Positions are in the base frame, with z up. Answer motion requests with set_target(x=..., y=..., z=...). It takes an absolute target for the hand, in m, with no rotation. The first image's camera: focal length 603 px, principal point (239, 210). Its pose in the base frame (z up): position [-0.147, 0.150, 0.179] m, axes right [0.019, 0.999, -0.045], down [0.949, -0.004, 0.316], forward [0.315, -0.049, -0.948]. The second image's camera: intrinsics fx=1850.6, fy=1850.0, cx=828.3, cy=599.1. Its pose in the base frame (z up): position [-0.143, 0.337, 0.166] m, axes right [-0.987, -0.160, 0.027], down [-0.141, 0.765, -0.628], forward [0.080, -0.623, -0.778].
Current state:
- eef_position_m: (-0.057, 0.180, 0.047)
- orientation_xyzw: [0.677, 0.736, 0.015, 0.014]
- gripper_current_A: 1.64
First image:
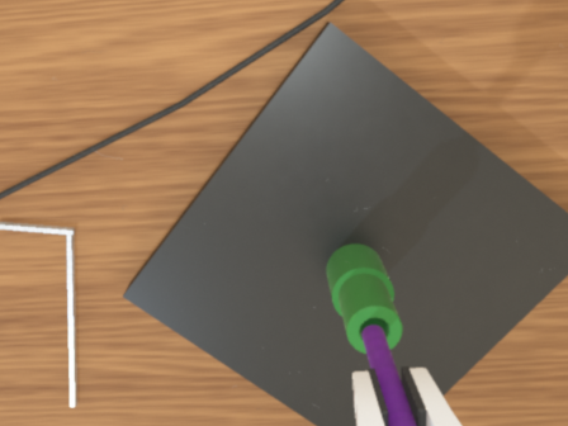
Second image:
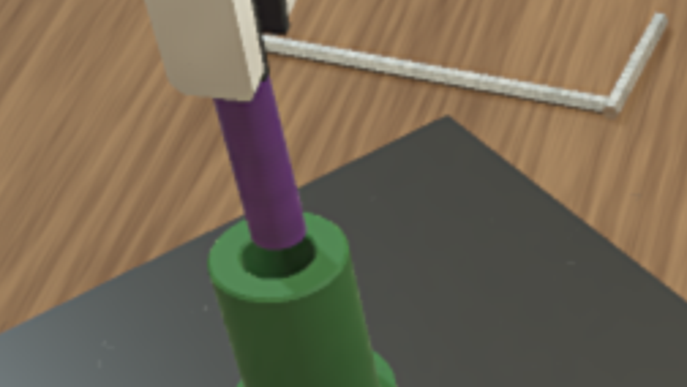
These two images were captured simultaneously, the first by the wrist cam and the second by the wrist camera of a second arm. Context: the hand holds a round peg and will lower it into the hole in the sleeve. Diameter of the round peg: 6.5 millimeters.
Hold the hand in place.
set_target(x=-0.057, y=0.180, z=0.047)

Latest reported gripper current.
1.64 A
